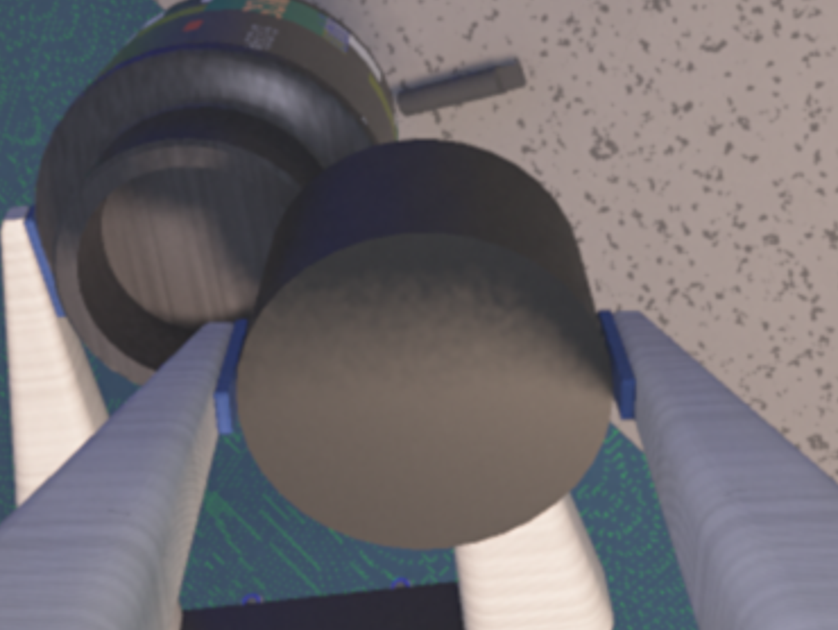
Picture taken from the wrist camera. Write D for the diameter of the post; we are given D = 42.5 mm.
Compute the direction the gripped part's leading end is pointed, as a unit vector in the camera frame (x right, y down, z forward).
[-0.02, -0.45, 0.89]
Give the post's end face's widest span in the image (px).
282 px
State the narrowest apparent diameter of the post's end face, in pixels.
247 px
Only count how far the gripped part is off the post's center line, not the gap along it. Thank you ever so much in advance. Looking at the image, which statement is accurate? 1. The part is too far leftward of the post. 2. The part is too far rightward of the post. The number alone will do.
2
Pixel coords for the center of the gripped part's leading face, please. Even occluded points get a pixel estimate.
x=424, y=286
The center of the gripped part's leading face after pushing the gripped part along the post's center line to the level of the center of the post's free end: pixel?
x=424, y=280
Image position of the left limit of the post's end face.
x=56, y=254
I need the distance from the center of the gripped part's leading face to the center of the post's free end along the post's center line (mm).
2 mm
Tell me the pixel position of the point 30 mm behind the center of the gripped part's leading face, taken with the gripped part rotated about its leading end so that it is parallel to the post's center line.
x=428, y=390
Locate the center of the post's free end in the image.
x=196, y=278
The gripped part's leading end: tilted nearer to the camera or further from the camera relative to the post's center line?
nearer
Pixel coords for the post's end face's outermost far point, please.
x=180, y=395
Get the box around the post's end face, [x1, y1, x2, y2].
[56, 146, 335, 397]
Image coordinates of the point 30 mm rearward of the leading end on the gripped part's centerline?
x=425, y=400
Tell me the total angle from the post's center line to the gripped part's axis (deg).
2.9°
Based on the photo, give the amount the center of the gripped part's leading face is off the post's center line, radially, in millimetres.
34 mm
